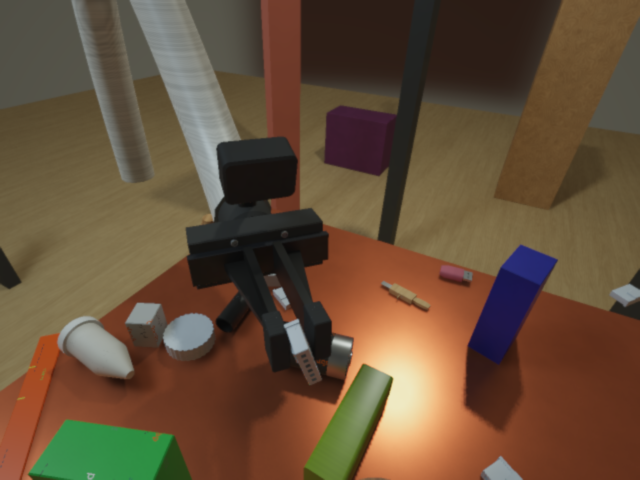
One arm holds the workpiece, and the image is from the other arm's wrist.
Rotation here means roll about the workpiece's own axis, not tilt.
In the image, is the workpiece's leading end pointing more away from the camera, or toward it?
Toward
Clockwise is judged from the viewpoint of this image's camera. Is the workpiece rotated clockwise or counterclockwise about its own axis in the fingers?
Counterclockwise
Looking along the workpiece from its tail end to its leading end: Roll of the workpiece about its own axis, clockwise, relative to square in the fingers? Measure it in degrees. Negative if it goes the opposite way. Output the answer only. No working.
15
